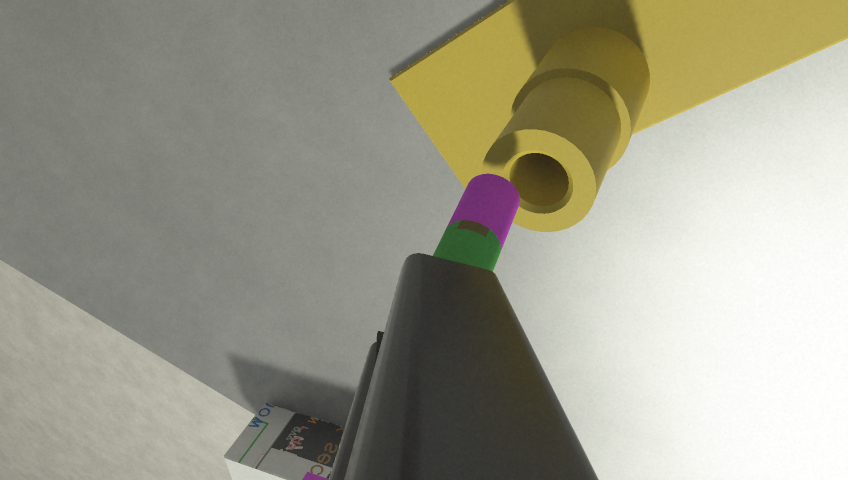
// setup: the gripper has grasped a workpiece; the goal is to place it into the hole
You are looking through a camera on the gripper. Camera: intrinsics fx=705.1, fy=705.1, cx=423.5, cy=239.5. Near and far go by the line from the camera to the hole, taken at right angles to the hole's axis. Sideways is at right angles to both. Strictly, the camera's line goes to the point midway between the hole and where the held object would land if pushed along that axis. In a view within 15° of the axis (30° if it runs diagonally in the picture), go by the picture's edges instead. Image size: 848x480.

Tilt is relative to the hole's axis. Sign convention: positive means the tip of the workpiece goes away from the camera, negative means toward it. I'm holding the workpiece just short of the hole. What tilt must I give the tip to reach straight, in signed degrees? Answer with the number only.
5.4

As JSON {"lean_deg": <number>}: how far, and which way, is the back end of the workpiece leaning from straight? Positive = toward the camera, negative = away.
{"lean_deg": -5.4}

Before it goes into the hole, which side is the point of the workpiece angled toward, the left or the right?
It's angled toward the left.

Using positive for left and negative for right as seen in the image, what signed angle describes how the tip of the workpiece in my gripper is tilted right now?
5.4°
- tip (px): [493, 194]
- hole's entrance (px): [537, 182]
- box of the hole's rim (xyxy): [507, 155, 567, 208]
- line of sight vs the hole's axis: 33.8°
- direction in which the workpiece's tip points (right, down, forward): [0.34, -0.66, 0.67]
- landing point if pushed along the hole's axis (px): [505, 175]
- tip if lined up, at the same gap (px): [526, 202]
